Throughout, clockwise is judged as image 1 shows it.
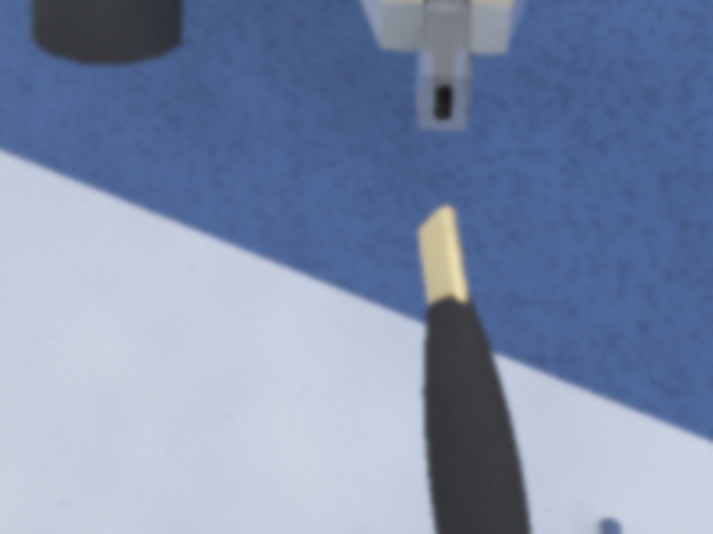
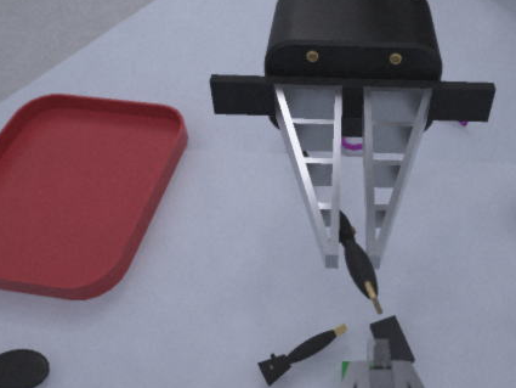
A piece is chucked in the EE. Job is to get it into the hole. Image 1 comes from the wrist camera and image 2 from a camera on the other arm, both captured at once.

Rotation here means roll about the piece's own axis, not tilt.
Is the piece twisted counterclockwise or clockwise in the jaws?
clockwise
